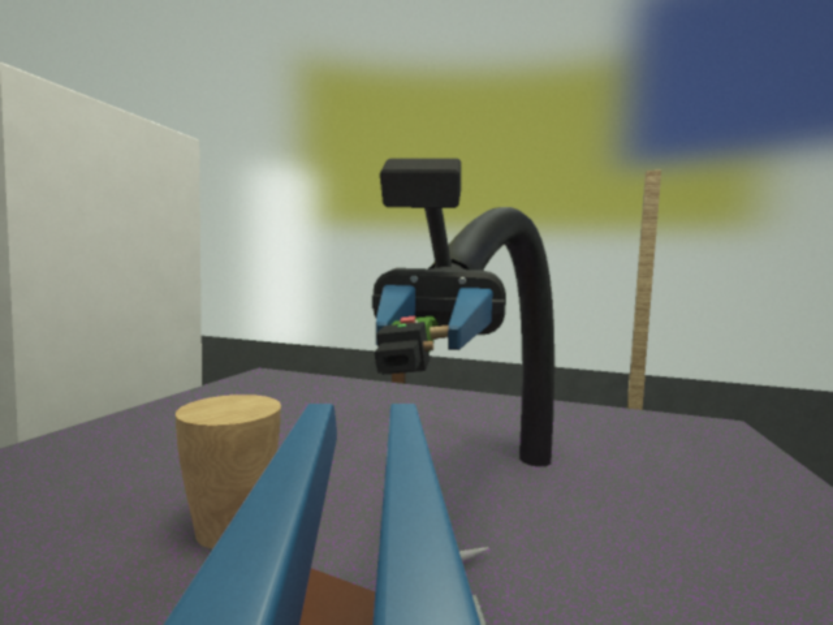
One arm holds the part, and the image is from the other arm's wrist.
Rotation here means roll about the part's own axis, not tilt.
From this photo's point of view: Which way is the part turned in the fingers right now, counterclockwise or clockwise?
Counterclockwise
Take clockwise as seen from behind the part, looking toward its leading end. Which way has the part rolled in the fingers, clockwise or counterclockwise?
Clockwise
